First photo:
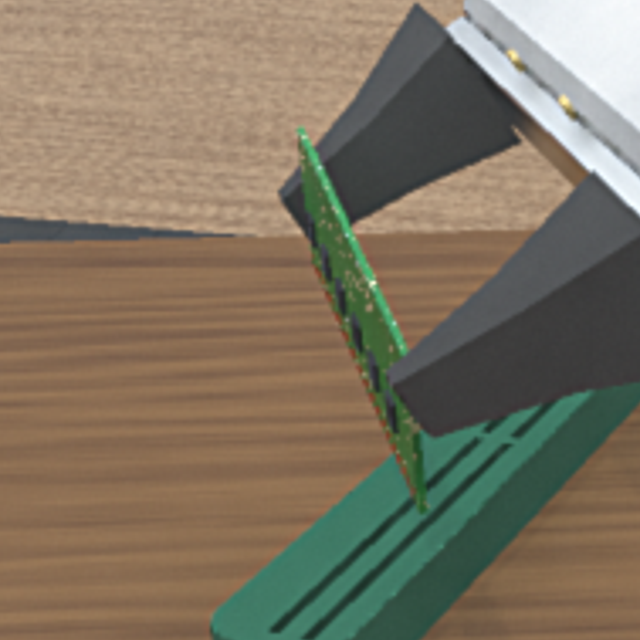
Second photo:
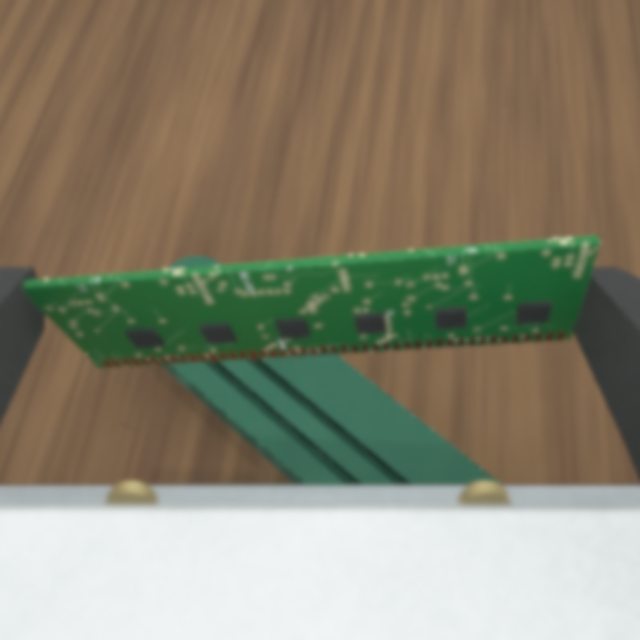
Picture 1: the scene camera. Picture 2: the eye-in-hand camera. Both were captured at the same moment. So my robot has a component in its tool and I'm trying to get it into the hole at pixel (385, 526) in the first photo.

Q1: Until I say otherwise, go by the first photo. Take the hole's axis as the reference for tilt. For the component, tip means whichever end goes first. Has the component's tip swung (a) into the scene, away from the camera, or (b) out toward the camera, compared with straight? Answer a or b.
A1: a

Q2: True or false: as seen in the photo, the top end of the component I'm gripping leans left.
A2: True

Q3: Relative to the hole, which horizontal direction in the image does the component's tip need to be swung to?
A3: Left

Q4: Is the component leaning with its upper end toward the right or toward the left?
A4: Its upper end is leaning toward the left.

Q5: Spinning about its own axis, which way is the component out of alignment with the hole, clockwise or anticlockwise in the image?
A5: It's out anticlockwise.

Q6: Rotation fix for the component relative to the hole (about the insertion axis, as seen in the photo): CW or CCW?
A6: CW

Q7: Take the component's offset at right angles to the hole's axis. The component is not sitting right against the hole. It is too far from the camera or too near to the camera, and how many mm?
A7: Too far from the camera, by 1.0 mm.

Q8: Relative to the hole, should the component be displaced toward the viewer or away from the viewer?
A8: Toward the viewer

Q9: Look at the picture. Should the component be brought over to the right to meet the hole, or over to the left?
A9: right

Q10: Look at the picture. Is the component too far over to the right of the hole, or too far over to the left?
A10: left

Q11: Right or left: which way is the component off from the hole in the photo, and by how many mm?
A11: Left, 3.9 mm
